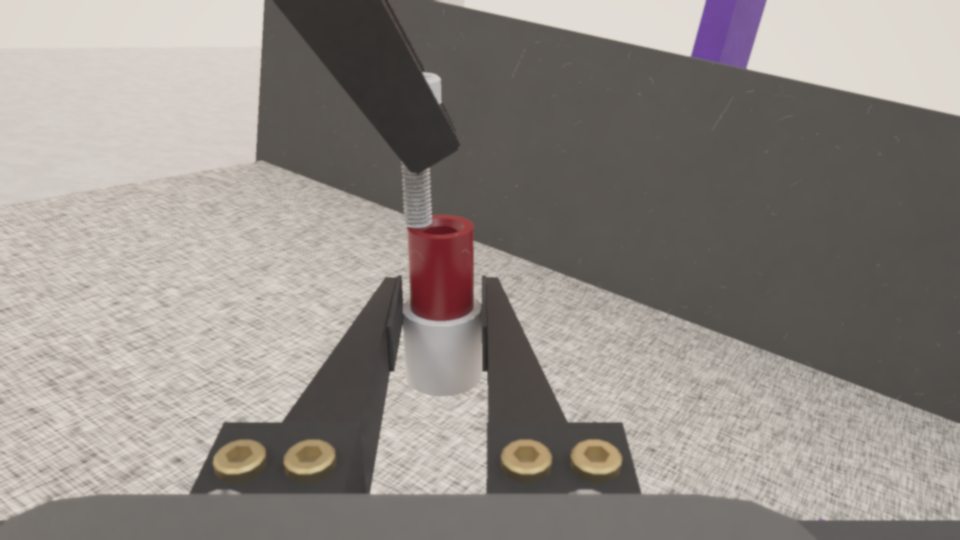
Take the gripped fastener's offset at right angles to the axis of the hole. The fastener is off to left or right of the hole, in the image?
Left
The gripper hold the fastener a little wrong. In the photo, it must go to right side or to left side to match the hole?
Right side
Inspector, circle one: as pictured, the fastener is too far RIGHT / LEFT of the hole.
Left
